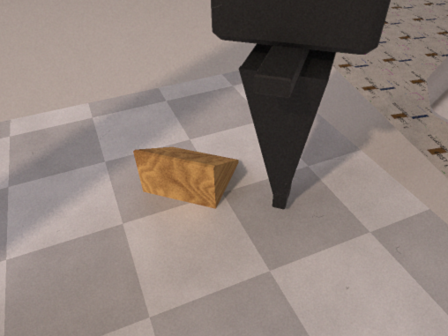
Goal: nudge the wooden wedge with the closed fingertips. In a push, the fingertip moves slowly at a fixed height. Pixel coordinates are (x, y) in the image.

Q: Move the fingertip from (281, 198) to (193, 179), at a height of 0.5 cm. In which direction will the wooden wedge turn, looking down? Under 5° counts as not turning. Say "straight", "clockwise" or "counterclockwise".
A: straight
